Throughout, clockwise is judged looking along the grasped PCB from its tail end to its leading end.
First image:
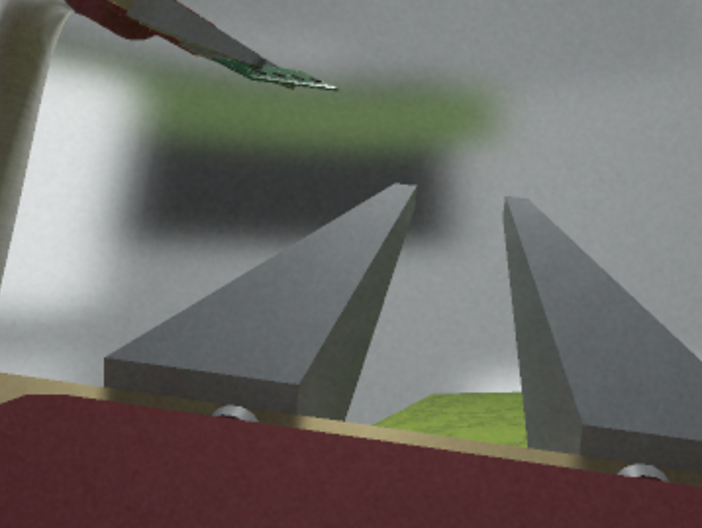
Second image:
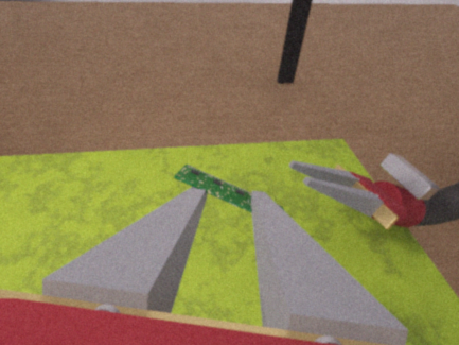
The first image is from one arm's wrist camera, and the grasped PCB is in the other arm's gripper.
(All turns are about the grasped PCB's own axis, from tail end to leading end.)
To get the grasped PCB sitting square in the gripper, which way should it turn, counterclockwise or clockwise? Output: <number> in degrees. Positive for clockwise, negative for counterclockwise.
-18

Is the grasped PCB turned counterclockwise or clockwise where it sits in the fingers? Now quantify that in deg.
Clockwise, 18 degrees
